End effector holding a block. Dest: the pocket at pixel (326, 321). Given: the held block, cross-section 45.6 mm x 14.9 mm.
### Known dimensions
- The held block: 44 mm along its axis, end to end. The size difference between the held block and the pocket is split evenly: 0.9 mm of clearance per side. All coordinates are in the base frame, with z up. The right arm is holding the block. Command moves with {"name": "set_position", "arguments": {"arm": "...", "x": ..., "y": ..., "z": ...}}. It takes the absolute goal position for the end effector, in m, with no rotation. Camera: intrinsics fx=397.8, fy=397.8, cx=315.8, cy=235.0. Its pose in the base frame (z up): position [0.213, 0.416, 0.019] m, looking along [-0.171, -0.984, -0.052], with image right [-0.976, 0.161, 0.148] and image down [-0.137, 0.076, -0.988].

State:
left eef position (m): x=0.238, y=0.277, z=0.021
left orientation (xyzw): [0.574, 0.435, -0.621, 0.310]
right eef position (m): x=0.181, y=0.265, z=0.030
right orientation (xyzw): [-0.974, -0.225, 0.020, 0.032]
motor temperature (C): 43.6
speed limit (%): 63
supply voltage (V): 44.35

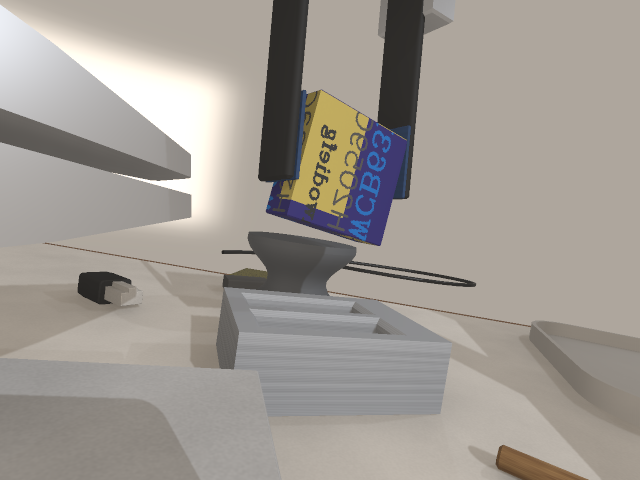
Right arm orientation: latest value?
[-0.974, -0.225, 0.020, 0.032]
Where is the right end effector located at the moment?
x=0.181, y=0.265, z=0.030
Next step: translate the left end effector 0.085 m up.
{"name": "set_position", "arguments": {"arm": "left", "x": 0.238, "y": 0.277, "z": 0.106}}
